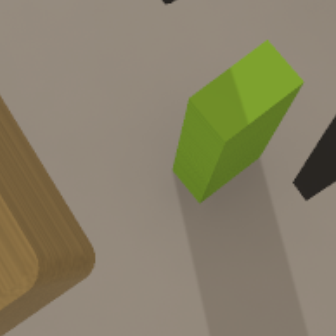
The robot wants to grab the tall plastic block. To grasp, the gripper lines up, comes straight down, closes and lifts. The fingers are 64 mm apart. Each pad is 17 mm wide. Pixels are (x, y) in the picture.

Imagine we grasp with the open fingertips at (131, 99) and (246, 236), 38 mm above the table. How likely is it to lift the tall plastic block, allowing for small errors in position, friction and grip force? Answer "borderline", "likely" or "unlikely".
likely
